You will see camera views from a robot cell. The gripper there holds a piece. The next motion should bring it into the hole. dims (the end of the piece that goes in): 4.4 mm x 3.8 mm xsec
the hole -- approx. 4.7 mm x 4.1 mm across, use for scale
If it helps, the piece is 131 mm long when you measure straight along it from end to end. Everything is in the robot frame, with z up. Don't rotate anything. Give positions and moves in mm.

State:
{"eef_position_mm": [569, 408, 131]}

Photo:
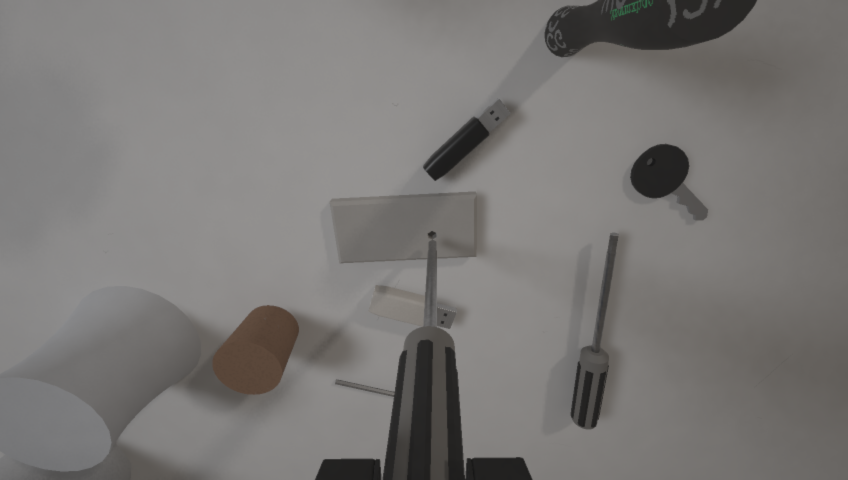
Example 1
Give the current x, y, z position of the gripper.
[569, 408, 131]
